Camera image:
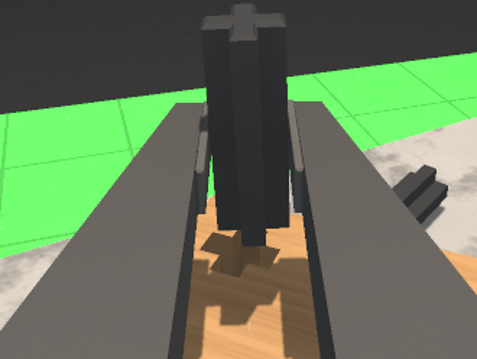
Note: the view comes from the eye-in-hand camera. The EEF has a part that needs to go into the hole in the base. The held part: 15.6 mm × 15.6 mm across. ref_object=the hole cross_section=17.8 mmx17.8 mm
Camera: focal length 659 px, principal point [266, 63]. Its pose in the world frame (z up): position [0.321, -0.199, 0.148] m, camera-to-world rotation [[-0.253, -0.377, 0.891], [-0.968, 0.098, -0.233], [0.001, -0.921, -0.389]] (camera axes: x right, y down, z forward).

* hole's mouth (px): [239, 249]
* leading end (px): [253, 224]
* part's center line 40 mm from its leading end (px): [245, 62]
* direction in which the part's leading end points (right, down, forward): [0.03, 0.88, 0.46]
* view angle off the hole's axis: 51°
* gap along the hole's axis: 11.9 mm
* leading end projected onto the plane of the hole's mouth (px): [254, 267]
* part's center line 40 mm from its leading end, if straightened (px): [252, 55]
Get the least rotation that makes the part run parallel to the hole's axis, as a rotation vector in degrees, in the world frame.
[3, 4, 0]
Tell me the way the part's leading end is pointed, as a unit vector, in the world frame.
[0.07, -0.05, -1.00]
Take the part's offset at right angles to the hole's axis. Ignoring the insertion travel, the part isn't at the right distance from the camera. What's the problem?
It's too close to the camera.
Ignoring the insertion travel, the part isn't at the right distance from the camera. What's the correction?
Move it farther from the camera.
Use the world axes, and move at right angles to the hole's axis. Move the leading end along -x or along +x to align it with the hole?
+x
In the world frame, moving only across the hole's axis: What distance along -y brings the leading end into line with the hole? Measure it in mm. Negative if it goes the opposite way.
-1.8
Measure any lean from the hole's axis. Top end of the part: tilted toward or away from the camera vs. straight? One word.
toward
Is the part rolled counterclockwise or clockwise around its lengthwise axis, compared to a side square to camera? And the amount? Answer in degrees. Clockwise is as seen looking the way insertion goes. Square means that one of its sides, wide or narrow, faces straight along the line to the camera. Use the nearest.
clockwise, 1°
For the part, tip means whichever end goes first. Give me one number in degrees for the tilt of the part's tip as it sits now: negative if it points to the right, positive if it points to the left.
-2°
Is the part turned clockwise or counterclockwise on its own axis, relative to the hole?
counterclockwise
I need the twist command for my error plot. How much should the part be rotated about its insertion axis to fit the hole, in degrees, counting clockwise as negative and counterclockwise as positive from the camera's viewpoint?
-24°
